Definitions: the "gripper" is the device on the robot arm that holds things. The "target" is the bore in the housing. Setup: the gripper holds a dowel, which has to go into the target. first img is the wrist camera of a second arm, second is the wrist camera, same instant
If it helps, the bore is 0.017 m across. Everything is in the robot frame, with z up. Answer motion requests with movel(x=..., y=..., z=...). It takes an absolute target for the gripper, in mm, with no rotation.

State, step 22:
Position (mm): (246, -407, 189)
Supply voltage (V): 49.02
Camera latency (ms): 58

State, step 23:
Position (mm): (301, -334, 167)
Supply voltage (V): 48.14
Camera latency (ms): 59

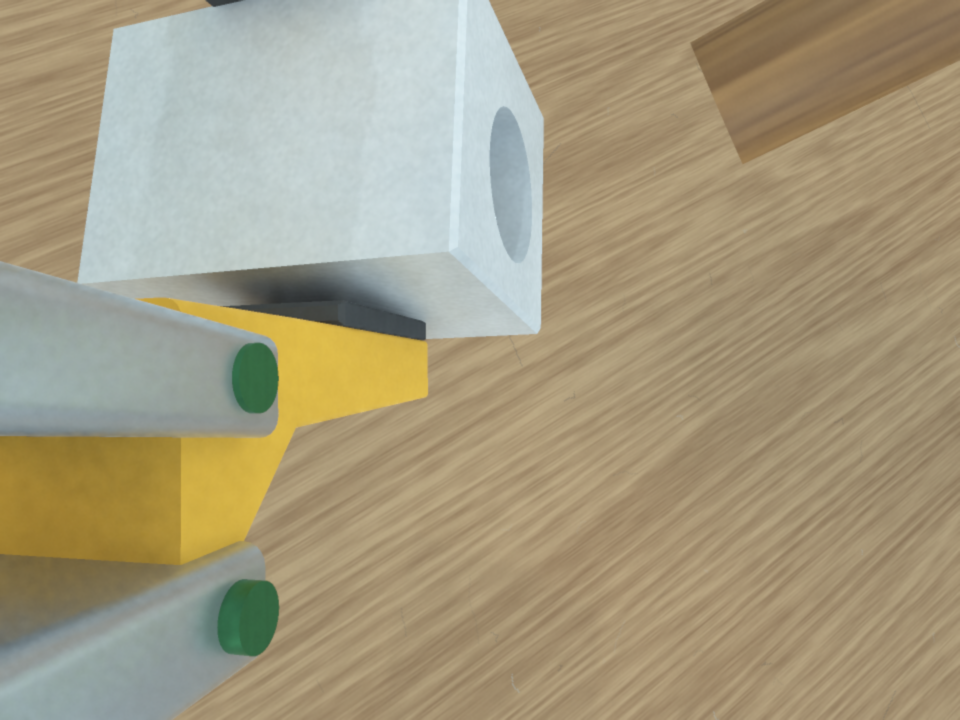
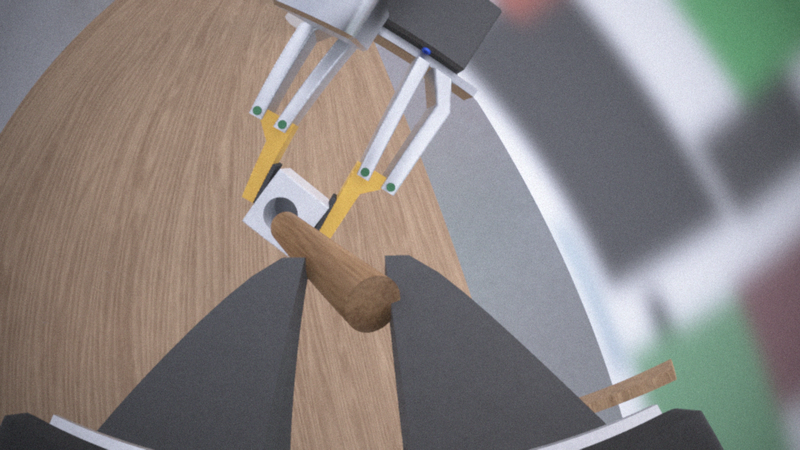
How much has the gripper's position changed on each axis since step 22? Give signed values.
(55, 73, -22)

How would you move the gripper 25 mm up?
movel(x=301, y=-334, z=192)
